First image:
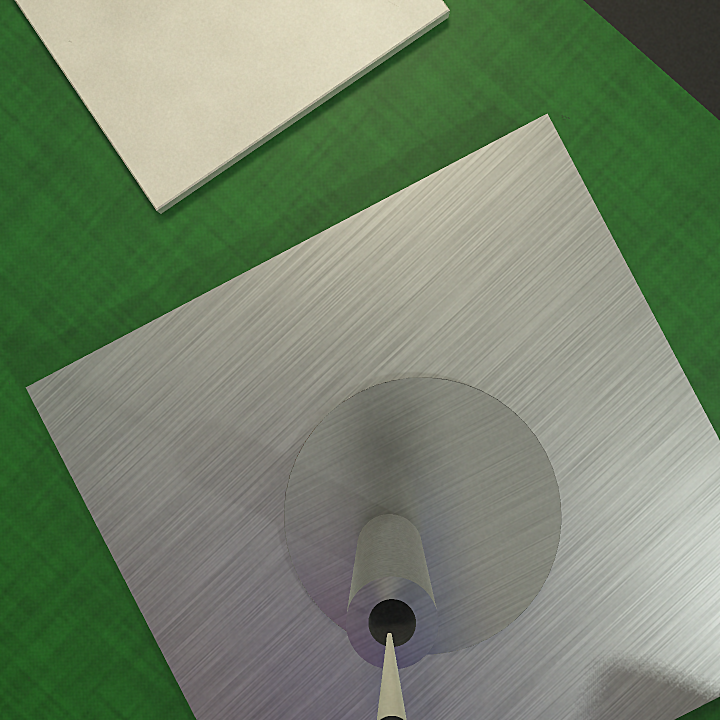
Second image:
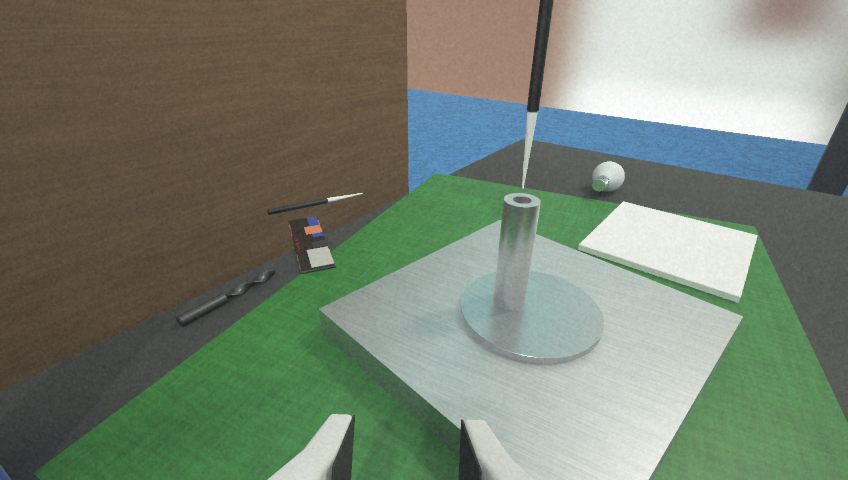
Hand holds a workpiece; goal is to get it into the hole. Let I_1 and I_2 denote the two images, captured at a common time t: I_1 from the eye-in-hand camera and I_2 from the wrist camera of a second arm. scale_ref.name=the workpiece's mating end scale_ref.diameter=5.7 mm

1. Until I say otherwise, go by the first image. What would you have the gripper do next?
It's lined up and straight, so push it straight in.
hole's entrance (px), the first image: [392, 623]
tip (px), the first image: [389, 635]
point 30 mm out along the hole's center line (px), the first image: [393, 673]
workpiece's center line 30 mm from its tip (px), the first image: [390, 691]
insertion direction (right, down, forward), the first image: [0.02, 0.00, 1.00]
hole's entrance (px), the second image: [522, 199]
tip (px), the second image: [522, 188]
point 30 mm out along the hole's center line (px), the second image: [528, 153]
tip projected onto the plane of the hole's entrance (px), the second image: [521, 199]
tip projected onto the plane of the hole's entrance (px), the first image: [389, 623]
